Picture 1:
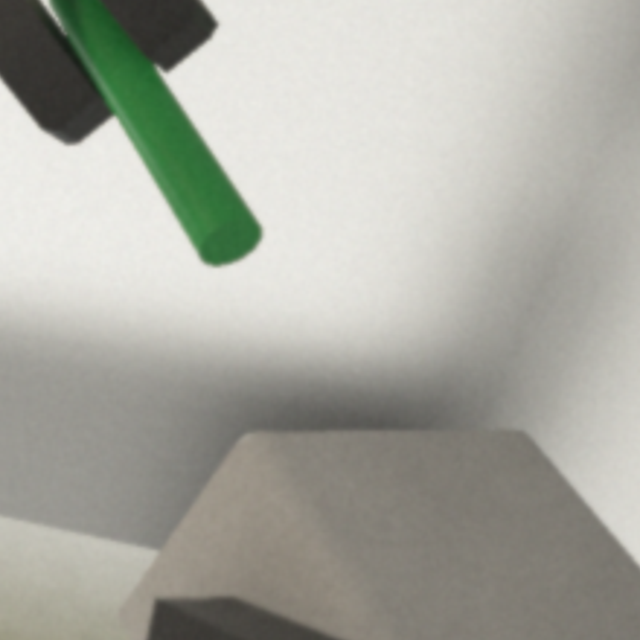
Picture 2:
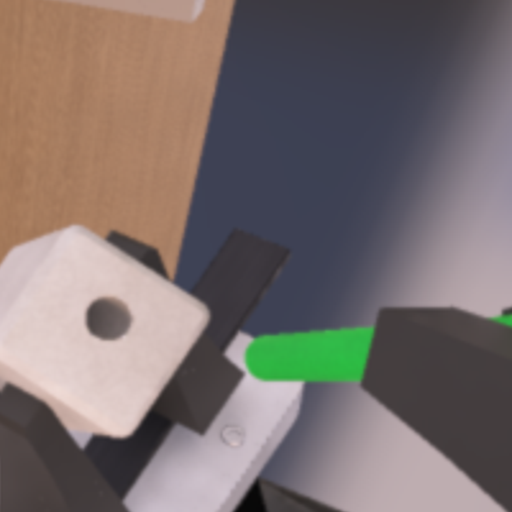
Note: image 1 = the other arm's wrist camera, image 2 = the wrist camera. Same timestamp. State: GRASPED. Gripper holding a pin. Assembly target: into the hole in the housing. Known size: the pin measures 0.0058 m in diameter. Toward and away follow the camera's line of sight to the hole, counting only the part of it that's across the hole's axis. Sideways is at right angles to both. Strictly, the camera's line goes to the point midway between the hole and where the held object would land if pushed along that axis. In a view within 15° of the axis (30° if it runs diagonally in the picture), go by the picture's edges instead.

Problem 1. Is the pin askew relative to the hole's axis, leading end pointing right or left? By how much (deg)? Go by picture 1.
Left, 2°
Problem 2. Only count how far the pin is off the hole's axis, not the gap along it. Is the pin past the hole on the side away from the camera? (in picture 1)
No
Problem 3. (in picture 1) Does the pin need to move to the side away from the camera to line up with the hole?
Yes
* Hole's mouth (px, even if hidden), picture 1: [320, 523]
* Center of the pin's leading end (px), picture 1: [230, 243]
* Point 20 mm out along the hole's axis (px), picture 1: [228, 380]
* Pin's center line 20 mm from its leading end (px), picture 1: [162, 135]
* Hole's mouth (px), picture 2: [109, 318]
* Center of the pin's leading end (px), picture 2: [267, 358]
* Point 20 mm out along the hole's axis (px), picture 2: [168, 311]
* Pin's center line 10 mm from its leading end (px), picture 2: [318, 356]
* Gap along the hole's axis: 29.2 mm
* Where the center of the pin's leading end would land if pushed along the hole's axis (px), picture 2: [162, 361]
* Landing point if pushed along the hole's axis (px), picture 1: [375, 443]
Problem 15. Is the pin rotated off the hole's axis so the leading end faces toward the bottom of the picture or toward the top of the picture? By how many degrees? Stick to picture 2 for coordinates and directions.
Down, 1°
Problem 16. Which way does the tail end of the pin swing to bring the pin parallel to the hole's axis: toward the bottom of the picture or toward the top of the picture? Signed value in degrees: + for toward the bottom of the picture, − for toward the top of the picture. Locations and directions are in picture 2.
1
